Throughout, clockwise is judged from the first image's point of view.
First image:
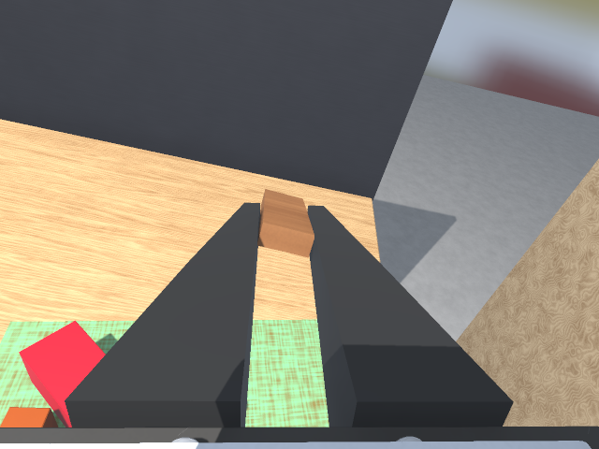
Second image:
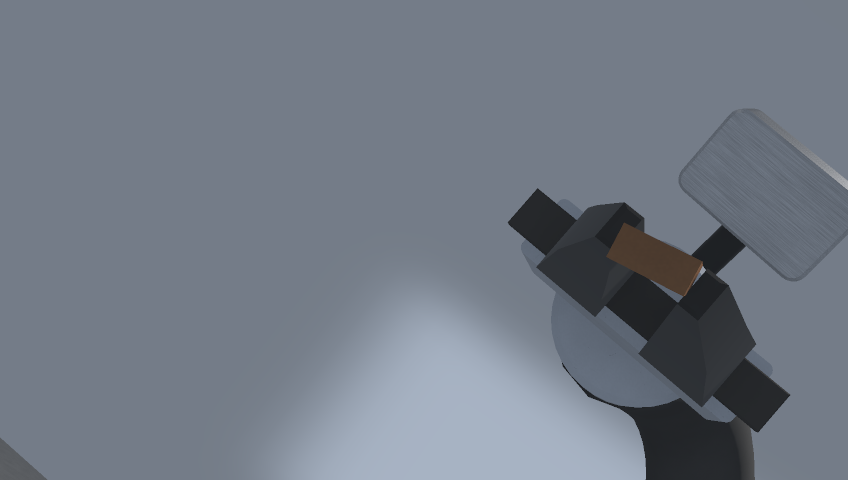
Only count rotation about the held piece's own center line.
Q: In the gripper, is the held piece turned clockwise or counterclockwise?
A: Clockwise
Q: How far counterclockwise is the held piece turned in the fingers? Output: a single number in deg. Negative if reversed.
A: -12
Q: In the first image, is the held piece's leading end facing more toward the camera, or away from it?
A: Away
